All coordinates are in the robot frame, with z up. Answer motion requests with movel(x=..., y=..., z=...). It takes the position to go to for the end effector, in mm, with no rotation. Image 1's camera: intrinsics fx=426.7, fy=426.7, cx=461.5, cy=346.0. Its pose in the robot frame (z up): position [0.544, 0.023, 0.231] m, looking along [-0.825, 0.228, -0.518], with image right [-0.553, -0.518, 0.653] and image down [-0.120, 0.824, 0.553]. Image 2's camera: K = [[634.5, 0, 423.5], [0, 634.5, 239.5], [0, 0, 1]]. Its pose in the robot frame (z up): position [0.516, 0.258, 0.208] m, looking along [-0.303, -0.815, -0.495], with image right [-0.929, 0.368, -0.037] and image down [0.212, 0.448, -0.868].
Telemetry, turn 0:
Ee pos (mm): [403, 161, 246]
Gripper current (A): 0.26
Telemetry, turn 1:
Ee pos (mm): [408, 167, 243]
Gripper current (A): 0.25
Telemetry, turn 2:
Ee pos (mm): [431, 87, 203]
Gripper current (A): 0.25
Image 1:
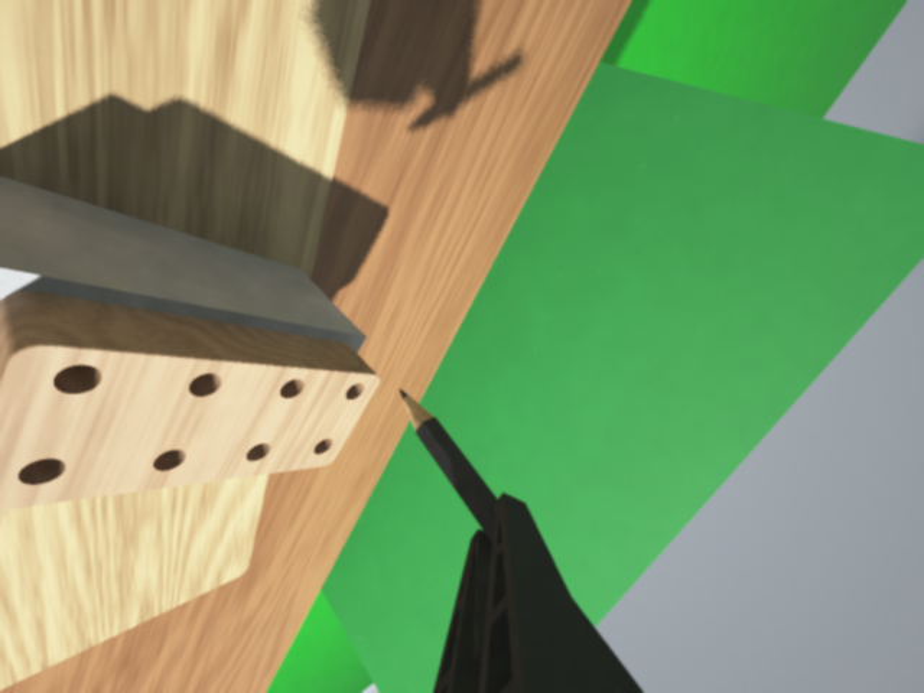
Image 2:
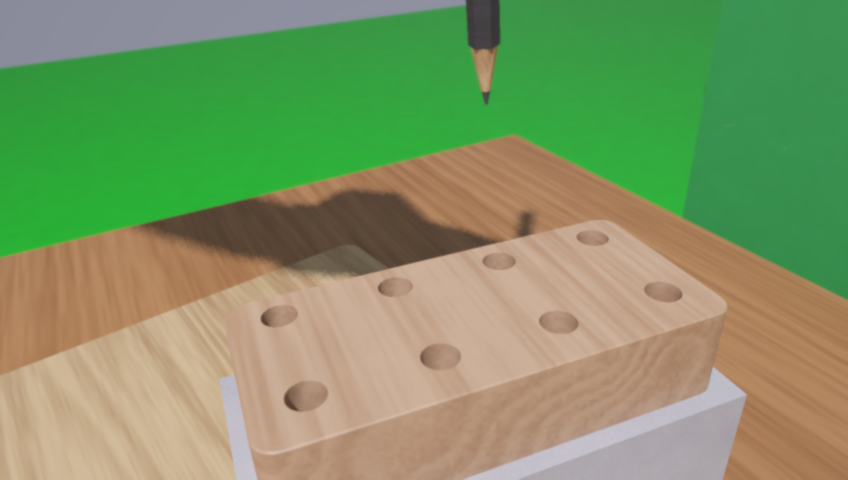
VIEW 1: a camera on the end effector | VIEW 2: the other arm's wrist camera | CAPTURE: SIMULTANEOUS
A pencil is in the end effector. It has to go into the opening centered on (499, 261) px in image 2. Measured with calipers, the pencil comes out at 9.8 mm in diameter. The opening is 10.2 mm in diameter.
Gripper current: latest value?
0.25 A
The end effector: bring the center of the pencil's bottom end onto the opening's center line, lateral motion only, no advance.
movel(x=441, y=117, z=203)
